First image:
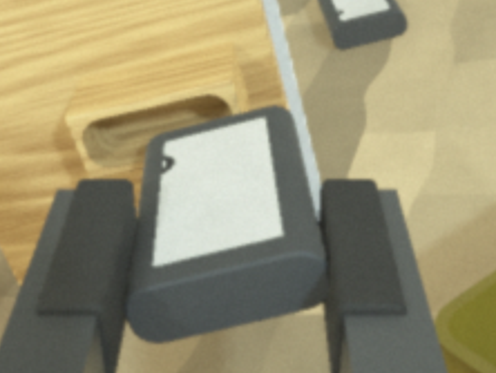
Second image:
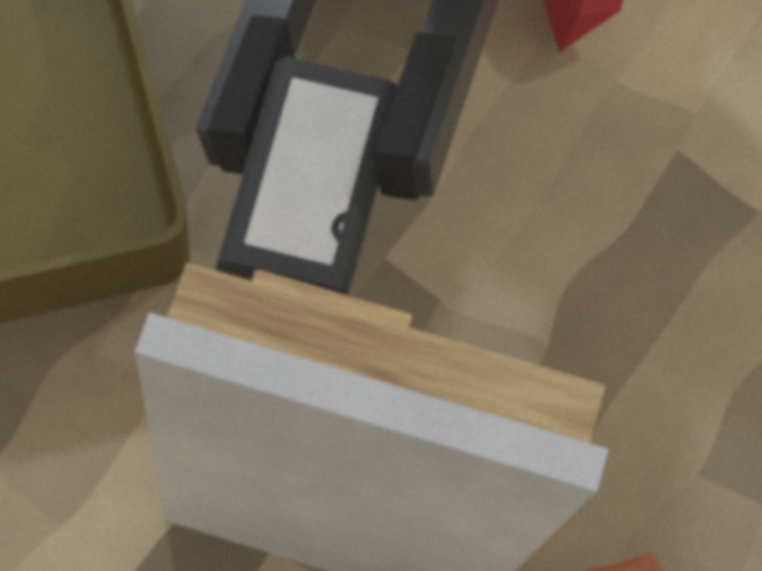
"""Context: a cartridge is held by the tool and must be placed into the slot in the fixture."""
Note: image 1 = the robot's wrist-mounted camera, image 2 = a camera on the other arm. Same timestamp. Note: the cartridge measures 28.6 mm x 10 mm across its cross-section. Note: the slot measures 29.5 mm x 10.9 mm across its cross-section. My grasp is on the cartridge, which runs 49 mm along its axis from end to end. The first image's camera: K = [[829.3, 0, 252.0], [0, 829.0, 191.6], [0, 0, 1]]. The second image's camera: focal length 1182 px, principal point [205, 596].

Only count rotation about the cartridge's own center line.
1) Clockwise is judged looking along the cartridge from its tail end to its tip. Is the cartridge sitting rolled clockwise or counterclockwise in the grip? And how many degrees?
counterclockwise, 14°

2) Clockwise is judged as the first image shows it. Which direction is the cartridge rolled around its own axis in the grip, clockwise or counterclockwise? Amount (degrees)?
counterclockwise, 14°

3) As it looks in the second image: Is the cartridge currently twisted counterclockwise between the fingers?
no
